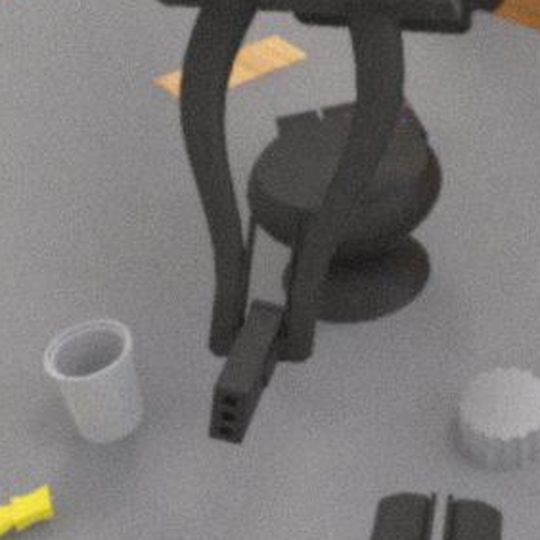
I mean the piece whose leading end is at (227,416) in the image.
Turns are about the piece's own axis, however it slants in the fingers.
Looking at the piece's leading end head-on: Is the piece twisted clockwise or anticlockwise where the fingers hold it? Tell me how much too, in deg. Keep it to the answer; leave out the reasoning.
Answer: 15° clockwise
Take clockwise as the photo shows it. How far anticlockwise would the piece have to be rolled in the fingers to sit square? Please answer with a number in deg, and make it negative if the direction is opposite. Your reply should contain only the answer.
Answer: +15
